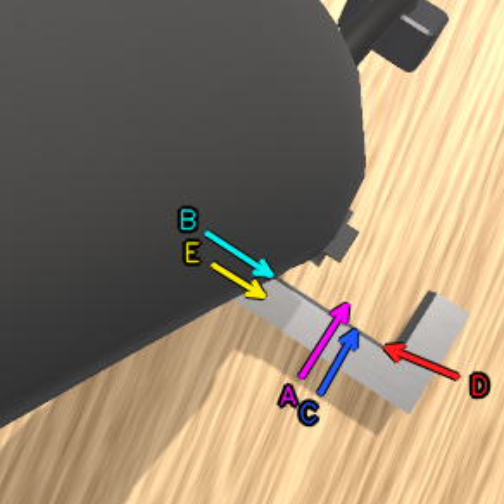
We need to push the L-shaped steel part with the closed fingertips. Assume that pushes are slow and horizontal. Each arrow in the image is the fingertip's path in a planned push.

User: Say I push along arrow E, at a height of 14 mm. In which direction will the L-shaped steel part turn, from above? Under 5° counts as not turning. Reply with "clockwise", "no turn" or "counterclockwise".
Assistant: no turn
